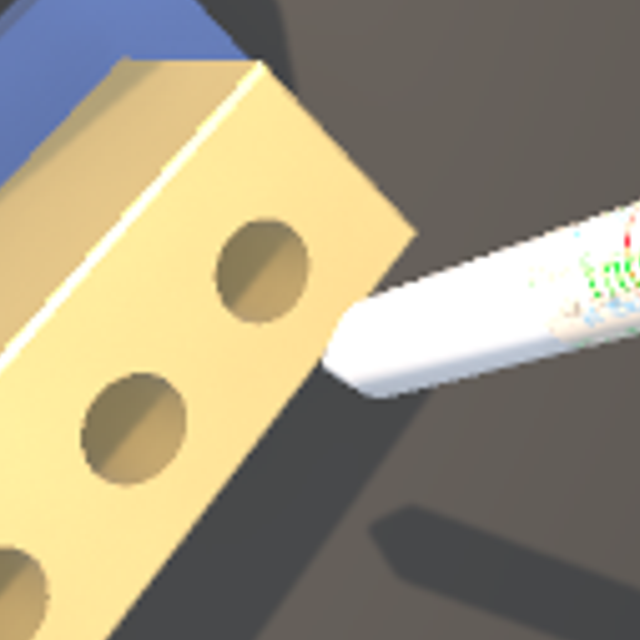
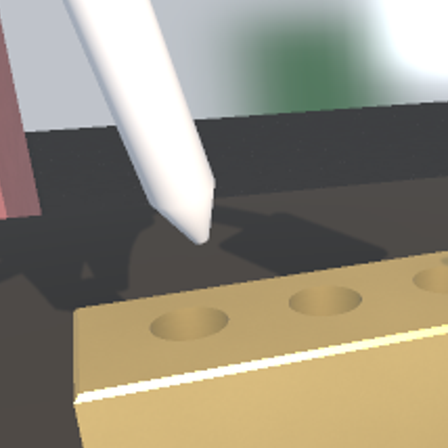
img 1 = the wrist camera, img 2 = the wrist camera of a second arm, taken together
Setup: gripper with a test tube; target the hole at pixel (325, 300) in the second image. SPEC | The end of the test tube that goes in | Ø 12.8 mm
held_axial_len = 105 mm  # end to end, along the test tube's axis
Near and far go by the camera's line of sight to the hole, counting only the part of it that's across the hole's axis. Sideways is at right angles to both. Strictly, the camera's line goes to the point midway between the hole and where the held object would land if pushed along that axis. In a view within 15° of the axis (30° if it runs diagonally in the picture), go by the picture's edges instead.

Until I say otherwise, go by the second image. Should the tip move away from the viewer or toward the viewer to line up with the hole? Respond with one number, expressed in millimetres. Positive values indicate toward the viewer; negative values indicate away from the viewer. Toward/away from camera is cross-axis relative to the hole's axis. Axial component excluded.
6.2
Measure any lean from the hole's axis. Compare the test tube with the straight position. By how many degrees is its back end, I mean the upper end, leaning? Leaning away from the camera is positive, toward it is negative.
-15°
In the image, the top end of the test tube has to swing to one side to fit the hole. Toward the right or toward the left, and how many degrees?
Toward the right, 11°
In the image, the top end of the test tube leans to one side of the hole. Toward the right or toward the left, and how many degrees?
Toward the left, 11°
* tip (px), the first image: [333, 361]
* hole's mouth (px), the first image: [135, 429]
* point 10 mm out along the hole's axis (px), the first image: [167, 445]
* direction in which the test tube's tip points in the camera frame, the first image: [-0.60, 0.31, 0.74]
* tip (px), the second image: [201, 239]
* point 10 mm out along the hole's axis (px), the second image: [322, 253]
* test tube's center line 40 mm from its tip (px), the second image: [124, 43]
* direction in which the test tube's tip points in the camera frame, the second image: [0.18, 0.75, 0.63]
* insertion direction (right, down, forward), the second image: [0.03, 0.91, 0.41]
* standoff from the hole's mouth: 12.8 mm
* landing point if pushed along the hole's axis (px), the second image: [208, 298]
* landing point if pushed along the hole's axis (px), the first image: [287, 346]
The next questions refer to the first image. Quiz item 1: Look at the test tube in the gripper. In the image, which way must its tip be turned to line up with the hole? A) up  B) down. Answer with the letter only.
A
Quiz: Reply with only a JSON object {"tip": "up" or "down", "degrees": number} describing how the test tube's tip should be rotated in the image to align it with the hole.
{"tip": "up", "degrees": 17}
